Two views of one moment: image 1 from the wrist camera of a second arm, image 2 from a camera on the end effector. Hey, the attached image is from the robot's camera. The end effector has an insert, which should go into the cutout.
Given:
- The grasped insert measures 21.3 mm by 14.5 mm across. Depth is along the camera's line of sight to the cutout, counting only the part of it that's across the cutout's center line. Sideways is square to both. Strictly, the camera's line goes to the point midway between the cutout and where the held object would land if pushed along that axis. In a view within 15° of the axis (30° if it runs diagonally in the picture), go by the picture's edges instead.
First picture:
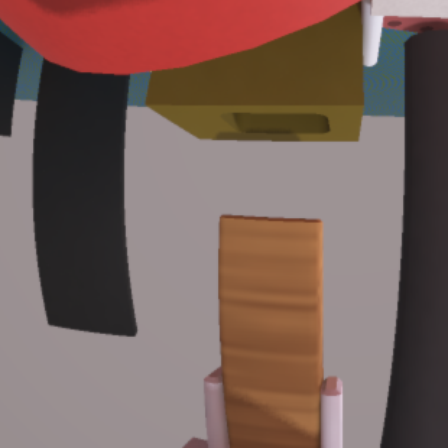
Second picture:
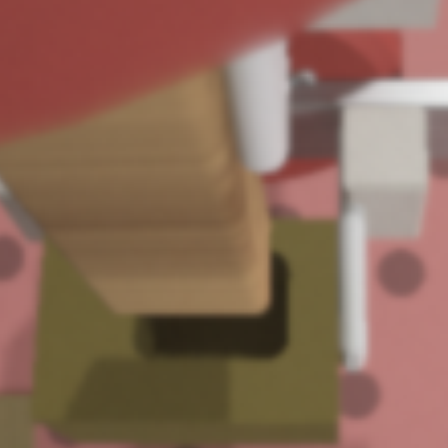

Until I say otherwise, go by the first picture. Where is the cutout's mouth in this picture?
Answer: (277, 124)
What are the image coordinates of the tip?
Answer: (273, 217)
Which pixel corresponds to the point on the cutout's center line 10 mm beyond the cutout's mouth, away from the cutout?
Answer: (275, 167)
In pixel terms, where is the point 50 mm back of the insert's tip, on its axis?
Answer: (277, 415)
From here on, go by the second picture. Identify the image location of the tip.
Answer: (189, 262)
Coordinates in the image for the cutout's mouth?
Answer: (210, 304)
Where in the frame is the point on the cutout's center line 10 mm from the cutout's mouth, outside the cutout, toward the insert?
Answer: (201, 286)
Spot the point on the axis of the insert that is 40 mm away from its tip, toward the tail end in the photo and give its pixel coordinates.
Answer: (125, 132)
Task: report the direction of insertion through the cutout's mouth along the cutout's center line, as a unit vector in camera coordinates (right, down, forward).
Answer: [-0.01, 0.28, 0.96]
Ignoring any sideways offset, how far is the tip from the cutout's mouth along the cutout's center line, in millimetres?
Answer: 21.4 mm
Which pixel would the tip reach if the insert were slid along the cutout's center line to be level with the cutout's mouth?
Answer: (210, 304)
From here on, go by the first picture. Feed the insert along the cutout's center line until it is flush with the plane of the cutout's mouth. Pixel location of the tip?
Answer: (277, 124)
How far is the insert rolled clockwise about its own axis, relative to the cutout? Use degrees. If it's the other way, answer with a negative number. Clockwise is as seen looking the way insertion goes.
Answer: 0
